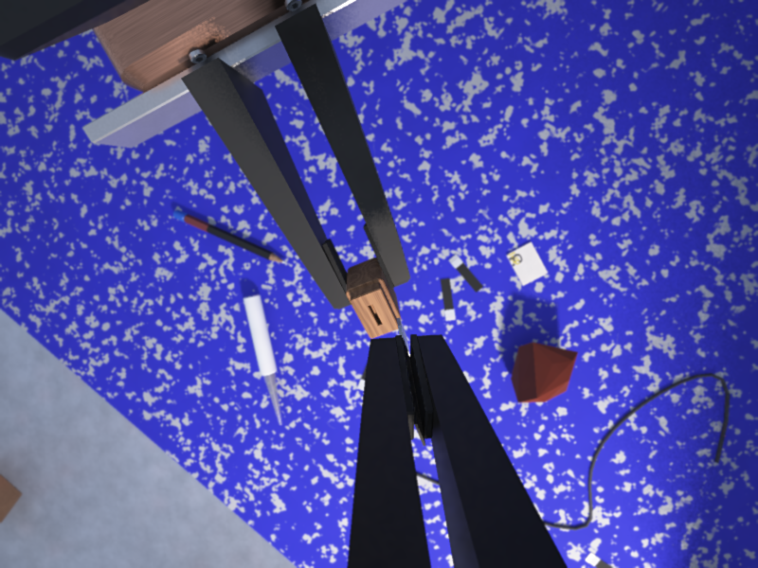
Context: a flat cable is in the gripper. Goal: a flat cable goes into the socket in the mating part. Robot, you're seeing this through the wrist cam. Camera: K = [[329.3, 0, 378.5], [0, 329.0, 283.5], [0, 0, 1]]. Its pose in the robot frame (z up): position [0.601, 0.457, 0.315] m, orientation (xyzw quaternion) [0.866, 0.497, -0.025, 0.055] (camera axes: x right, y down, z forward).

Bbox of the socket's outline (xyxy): [368, 304, 381, 325]
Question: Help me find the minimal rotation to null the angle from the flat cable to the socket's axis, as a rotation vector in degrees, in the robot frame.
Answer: [-1, -1, 1]
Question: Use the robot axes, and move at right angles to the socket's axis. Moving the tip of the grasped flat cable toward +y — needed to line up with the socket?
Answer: No
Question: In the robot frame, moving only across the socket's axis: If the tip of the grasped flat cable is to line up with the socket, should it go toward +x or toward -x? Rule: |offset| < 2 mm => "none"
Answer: none
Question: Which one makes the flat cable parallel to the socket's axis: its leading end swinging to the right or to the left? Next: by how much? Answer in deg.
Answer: Left, 1°
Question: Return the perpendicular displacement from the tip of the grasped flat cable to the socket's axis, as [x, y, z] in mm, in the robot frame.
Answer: [-1.5, -8.9, -0.1]
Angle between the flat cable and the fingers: 0°
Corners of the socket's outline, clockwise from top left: (368, 306), (372, 304), (381, 323), (378, 325)
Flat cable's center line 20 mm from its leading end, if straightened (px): (410, 370)
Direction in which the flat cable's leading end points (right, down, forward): [-0.05, -0.52, 0.85]
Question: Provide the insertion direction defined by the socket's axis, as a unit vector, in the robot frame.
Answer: [-0.44, 0.09, -0.89]
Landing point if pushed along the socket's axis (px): (397, 307)
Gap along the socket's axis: 12.7 mm
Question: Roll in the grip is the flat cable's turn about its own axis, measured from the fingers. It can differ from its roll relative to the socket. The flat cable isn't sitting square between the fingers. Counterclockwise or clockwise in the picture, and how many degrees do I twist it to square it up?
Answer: Clockwise, 15°
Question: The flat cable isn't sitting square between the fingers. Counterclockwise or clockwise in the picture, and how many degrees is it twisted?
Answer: Counterclockwise, 15°
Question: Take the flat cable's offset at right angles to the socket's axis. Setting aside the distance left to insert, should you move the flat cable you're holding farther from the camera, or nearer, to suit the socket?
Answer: Farther
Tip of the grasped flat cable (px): (401, 327)
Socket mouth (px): (375, 315)
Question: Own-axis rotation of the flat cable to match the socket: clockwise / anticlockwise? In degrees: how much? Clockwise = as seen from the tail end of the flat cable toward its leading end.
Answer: Anticlockwise, 5°
